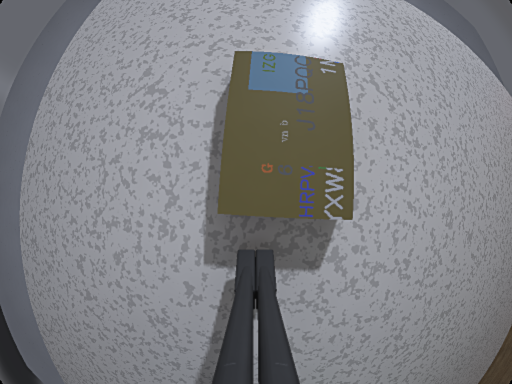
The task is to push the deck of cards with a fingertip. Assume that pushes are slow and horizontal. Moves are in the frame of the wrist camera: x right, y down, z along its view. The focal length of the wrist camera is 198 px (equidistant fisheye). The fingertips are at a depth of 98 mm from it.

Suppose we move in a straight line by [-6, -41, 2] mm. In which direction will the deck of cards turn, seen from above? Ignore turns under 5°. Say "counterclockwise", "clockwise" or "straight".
clockwise
